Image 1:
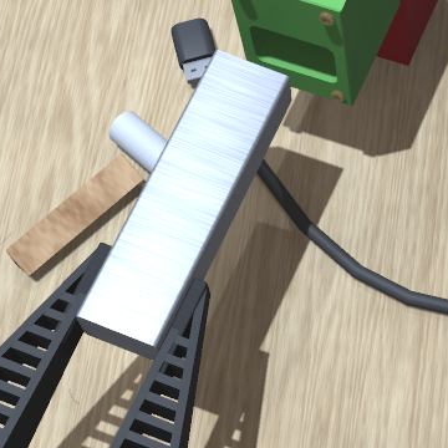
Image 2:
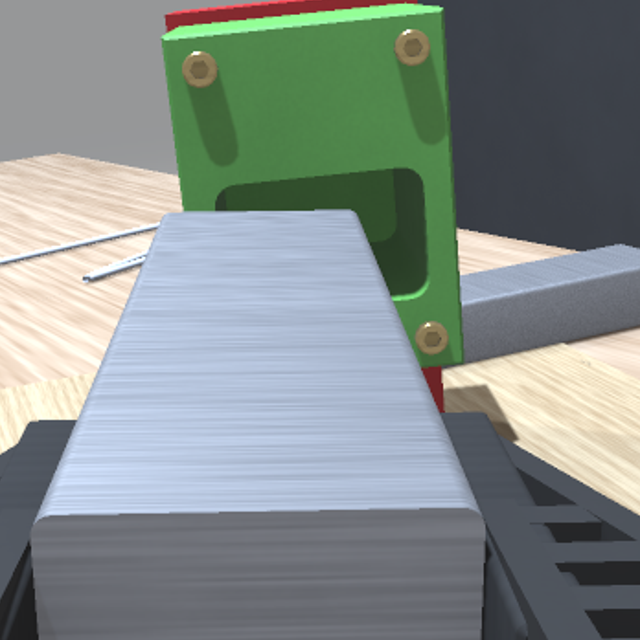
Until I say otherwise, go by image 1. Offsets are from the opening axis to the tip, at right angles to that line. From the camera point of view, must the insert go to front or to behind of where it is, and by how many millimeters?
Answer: To front, 4 mm
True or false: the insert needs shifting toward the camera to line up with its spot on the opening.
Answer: True
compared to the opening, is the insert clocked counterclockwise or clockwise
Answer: clockwise
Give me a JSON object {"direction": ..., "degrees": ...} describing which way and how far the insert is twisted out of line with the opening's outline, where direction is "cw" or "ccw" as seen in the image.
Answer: {"direction": "cw", "degrees": 5}
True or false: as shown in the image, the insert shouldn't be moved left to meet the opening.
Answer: True
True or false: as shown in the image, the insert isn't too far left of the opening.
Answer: False
